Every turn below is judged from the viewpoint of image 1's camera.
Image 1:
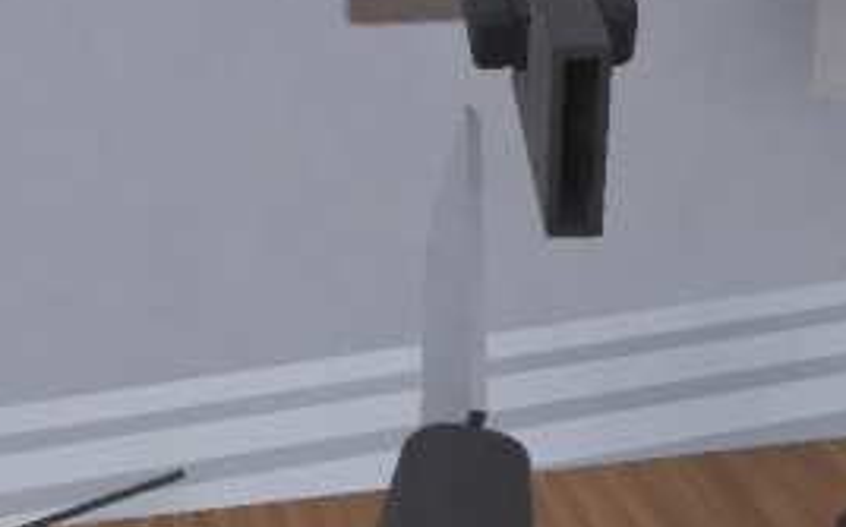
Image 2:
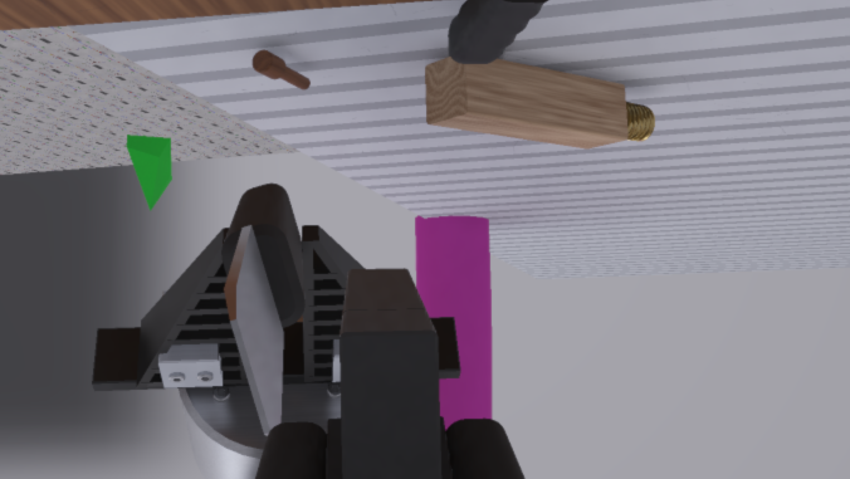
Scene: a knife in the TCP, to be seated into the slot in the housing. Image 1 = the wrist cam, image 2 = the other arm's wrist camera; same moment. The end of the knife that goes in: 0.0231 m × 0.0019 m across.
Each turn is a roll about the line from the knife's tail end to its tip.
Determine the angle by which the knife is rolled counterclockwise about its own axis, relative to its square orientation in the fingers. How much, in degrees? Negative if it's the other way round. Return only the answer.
-15
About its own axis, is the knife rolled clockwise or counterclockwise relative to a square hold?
Clockwise
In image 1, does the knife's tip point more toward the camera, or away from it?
Away
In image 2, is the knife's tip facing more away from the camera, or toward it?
Toward
